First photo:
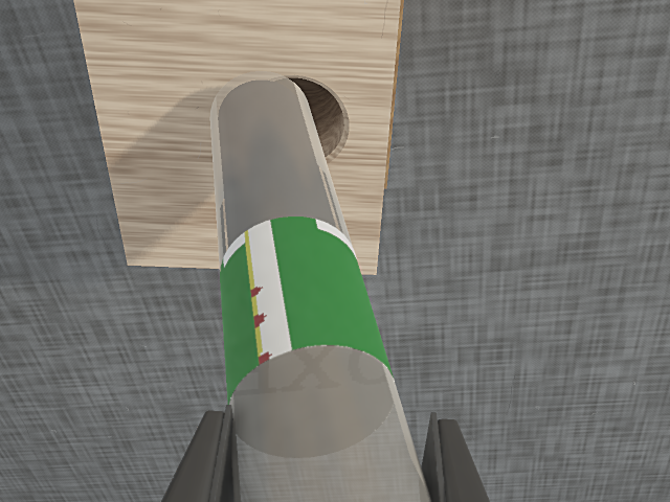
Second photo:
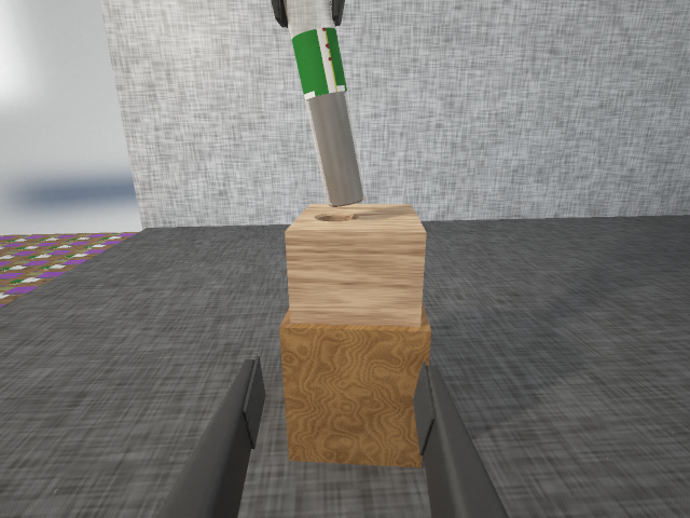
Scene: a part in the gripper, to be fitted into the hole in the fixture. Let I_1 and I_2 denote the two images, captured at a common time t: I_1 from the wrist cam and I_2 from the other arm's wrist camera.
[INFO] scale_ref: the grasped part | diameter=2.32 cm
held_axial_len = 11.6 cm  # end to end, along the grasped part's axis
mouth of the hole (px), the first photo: [294, 126]
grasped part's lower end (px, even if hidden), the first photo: [260, 116]
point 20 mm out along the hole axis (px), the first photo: [288, 168]
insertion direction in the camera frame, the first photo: [0.02, -0.63, 0.78]
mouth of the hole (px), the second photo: [336, 216]
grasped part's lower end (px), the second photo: [347, 202]
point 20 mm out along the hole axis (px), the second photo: [336, 183]
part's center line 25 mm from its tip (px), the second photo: [338, 158]
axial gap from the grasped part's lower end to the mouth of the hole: 10 mm
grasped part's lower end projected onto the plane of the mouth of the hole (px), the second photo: [347, 219]
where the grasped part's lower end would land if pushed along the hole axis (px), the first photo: [264, 95]
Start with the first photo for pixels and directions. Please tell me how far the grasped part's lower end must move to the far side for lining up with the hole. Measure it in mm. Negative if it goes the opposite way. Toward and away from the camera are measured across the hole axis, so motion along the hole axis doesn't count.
7
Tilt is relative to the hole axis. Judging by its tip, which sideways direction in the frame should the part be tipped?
Right
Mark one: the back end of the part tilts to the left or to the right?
right
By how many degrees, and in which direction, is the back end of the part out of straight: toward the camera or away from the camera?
3°, toward the camera
